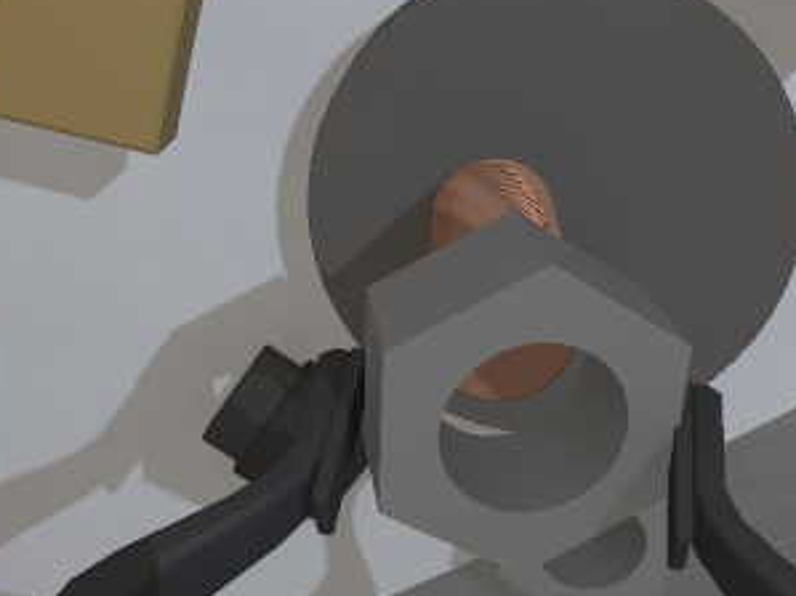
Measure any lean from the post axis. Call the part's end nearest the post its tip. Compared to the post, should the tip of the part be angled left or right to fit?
Right.
